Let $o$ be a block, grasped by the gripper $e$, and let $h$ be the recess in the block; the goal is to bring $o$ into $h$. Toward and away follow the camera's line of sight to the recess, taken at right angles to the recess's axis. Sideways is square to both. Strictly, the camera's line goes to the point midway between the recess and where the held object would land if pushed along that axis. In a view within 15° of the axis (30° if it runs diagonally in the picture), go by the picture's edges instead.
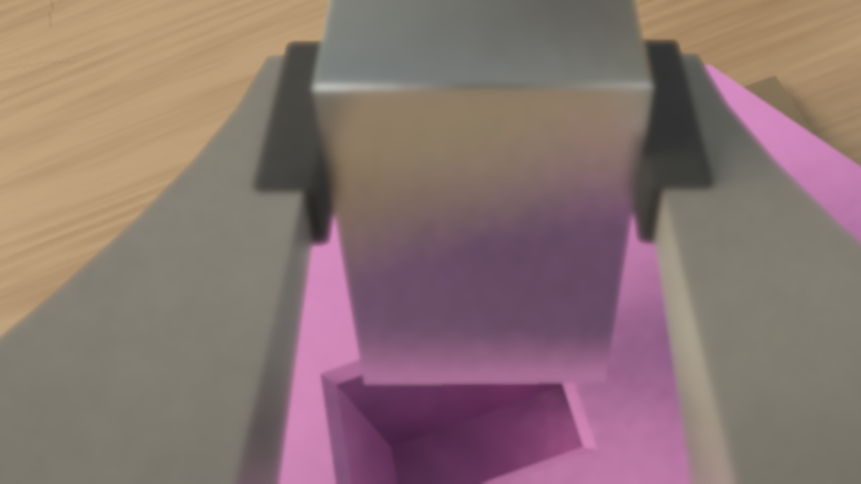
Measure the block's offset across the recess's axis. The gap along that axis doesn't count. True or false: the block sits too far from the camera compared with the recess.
True

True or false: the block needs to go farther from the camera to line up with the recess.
False

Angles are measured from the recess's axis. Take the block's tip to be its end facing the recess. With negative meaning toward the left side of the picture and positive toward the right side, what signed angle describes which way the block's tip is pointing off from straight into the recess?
-15°

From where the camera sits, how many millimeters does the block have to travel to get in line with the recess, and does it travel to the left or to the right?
8.7 mm, to the left

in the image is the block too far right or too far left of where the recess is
too far right

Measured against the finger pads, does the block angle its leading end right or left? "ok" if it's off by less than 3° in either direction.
ok

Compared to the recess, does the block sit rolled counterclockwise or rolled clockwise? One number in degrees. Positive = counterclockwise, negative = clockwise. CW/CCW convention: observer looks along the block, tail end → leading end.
-14

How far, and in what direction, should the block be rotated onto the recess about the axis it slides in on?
14 degrees counterclockwise

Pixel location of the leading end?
(484, 319)

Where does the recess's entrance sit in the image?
(450, 409)

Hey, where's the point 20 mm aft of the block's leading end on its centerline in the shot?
(483, 205)

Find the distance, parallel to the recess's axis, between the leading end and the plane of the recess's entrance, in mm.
12.4 mm

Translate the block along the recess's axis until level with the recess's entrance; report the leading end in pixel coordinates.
(508, 365)

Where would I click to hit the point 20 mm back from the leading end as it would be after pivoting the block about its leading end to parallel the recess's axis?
(435, 225)
